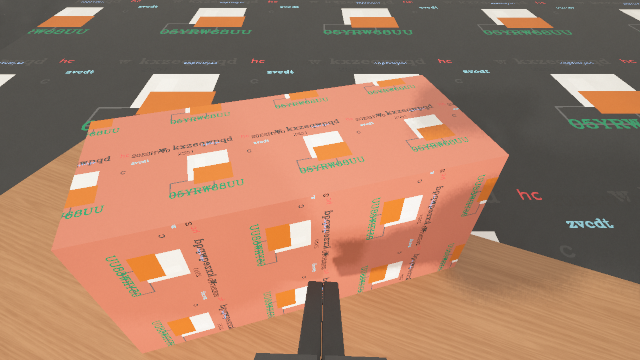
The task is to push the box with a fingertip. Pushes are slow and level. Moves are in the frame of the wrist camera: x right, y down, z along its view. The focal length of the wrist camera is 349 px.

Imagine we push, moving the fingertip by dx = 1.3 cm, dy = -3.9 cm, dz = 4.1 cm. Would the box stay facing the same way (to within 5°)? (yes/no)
no

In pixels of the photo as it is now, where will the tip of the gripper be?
[343, 206]

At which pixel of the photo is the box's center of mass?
[293, 202]

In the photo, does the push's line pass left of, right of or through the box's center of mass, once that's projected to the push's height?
Right of it

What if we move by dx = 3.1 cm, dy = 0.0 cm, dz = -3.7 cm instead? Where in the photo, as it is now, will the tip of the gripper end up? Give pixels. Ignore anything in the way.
[410, 333]
